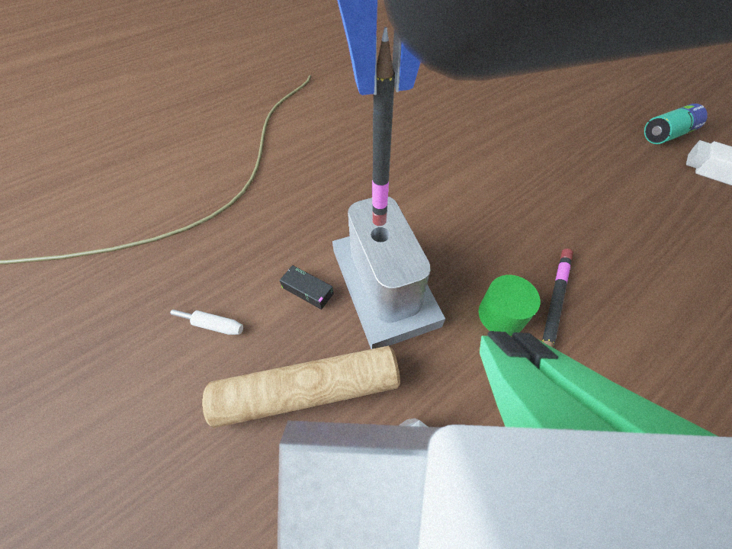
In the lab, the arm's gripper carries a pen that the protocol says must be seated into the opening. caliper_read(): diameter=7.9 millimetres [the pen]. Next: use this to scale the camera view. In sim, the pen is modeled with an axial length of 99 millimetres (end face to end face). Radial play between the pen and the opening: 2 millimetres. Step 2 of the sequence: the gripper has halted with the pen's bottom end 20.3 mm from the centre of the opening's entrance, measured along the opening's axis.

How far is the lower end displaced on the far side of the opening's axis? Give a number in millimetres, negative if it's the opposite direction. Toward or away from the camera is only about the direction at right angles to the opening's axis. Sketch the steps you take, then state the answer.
Lower end at x=379, y=221, opening at x=380, y=234
Gap along the axis ≈ 20.3 mm
Pushed straight in, it lands at x=378, y=243
Its miss has a component of 9.2 px towards the camera
Scale that way ≈ 1.3 px/mm
Offset = 9.2 / 1.3 = 7.1 mm
So: -7.1

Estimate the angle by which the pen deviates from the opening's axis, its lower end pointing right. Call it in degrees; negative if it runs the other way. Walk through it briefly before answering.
Lower end at x=379, y=221
50 mm back along its center line: x=381, y=149
If it were straight, that would be at x=381, y=147
The difference has a component of 0.5 px right
At about 2.26 px/mm, that's 0.5 / 2.26 = 0.2 mm
Its top leans asin(0.2 / 50) = 0° that way
So: 0

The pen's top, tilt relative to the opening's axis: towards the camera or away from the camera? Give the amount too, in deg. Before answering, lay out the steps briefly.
Lower end at x=379, y=221
50 mm back along its center line: x=381, y=149
If it were straight, that would be at x=381, y=147
The difference has a component of 1.5 px towards the camera
At about 1.48 px/mm, that's 1.5 / 1.48 = 1.0 mm
Its top leans asin(1.0 / 50) = 1° that way, so its lower end points away from the camera
So: Towards, 1°
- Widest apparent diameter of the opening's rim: 19 px
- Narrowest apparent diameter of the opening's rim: 15 px
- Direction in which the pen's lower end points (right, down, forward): [-0.01, 0.53, 0.85]
